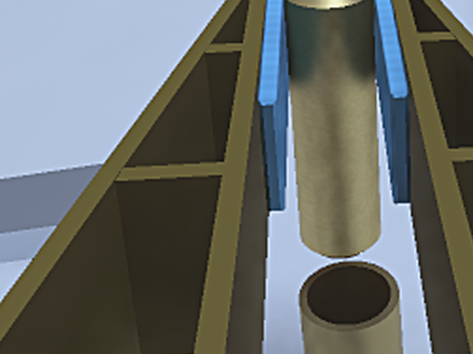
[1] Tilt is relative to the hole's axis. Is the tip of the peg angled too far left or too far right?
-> Too far left
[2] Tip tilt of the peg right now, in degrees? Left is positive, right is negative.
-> +2°
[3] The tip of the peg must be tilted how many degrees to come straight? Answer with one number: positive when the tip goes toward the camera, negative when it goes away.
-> -2°
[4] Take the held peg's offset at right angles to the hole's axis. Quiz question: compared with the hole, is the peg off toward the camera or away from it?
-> Away from it
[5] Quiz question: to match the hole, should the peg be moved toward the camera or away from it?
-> Toward it
